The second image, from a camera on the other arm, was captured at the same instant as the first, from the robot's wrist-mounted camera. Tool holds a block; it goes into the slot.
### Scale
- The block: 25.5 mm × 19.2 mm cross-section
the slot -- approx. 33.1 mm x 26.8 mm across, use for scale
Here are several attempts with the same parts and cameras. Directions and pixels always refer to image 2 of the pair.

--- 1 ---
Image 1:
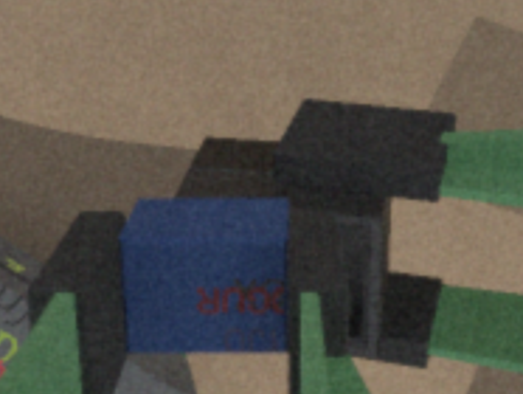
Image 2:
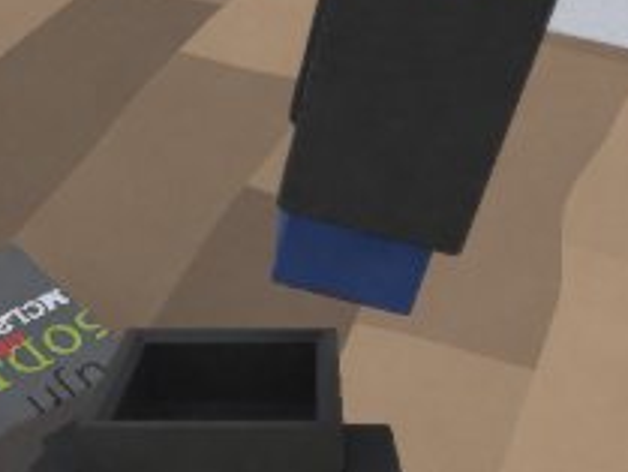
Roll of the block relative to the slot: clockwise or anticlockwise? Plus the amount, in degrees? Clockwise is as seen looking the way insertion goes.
0.0°
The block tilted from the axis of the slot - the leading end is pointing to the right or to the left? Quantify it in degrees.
14.7° left
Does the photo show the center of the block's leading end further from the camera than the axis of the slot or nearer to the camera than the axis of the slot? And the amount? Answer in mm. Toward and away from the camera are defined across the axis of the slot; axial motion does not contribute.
7.4 mm further
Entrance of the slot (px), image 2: [222, 370]
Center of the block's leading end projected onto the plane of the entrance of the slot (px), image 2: [339, 351]

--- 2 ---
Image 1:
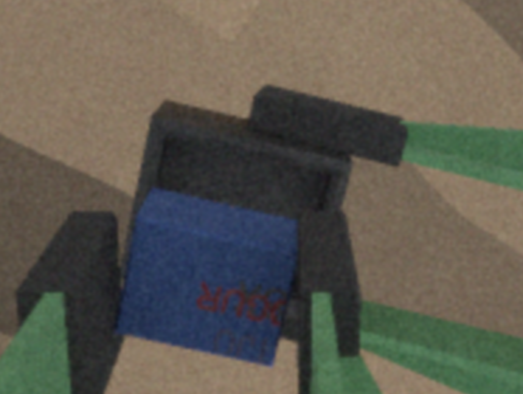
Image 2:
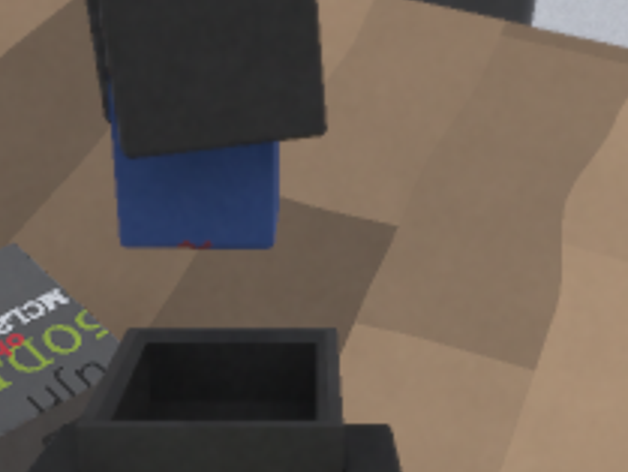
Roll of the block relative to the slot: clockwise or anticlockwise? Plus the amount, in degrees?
0.0°
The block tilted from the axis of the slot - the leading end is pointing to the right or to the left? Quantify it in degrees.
0.2° left
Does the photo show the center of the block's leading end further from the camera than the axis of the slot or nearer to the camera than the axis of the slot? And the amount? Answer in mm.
2.7 mm further
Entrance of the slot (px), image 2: [222, 370]
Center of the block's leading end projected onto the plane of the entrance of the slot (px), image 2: [212, 364]
